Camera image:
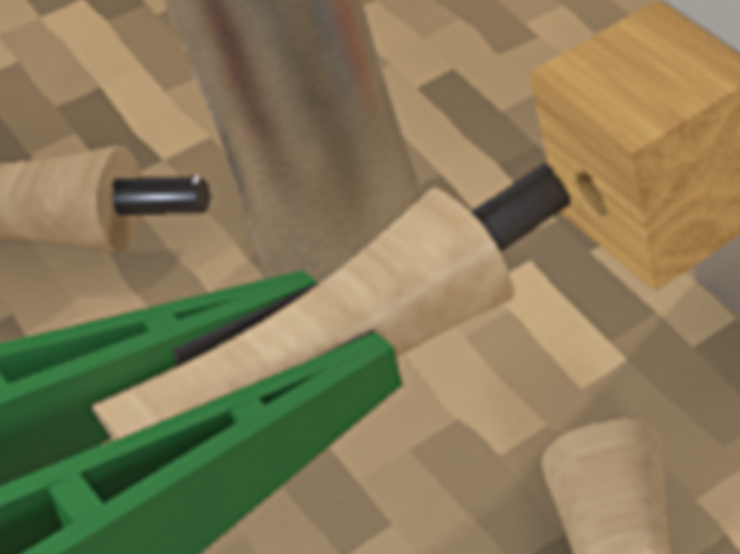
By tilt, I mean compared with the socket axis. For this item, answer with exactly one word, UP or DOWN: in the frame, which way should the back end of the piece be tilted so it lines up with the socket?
UP

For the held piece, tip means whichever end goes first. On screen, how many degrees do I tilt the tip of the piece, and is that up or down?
2°, down

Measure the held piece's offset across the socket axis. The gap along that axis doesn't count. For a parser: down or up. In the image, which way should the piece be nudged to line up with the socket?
down

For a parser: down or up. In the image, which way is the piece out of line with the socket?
up

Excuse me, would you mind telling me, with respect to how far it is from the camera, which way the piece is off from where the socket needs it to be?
Too near the camera

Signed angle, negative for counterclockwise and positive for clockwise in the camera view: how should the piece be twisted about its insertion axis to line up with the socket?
10°

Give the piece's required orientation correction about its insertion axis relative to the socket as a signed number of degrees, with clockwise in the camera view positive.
10°
